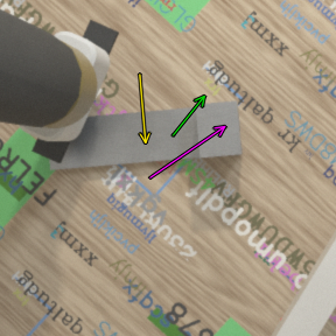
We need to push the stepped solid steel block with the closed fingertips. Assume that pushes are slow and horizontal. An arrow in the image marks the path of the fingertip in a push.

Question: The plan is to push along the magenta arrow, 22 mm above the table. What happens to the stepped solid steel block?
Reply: It slides, and turns counterclockwise by about 20° (seen from above).
